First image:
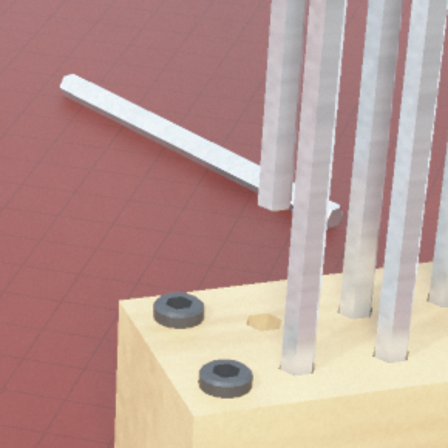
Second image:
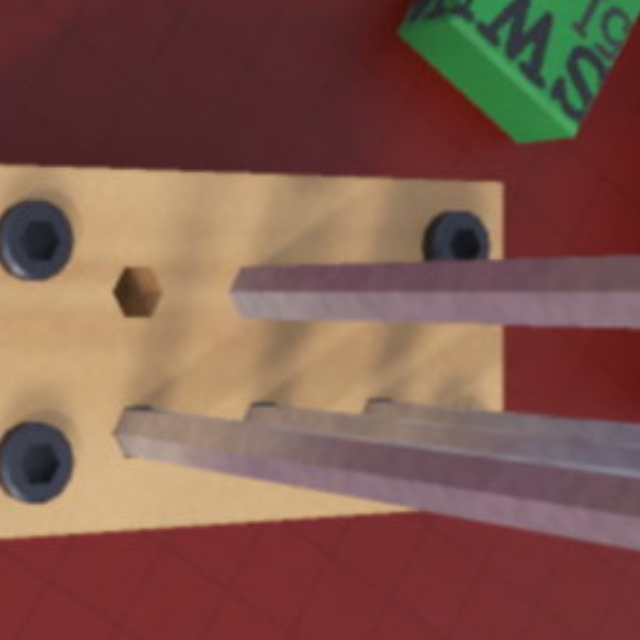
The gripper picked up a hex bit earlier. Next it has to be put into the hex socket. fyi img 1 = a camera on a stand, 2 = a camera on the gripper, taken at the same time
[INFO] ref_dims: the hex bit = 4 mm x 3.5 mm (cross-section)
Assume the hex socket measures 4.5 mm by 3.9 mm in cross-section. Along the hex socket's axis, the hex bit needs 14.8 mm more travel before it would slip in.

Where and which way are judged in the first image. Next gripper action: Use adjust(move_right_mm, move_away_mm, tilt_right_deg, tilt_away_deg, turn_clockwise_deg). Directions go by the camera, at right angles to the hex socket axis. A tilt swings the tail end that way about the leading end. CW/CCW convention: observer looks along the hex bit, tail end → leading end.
adjust(-0.2, 0.0, 0, 0, 0)
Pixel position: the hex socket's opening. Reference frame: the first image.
(264, 322)
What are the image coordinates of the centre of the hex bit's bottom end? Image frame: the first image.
(274, 204)
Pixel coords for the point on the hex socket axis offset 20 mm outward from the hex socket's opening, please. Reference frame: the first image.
(276, 162)
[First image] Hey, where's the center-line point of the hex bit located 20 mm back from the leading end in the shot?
(287, 33)
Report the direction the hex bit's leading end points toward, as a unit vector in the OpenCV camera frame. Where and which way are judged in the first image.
[0.00, 0.82, 0.57]
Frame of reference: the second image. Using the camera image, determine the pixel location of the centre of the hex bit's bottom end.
(251, 292)
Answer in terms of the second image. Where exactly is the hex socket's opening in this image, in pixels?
(137, 291)
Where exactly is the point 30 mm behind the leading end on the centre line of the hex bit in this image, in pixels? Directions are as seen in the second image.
(588, 291)
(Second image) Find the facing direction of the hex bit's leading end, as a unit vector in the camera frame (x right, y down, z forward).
[-0.40, 0.00, 0.92]
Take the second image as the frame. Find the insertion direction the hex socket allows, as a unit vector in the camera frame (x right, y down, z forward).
[-0.40, 0.00, 0.91]
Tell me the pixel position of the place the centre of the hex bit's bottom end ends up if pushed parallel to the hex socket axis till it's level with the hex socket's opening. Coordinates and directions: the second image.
(140, 292)
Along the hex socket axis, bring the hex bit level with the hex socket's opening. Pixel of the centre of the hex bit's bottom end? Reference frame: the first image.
(265, 322)
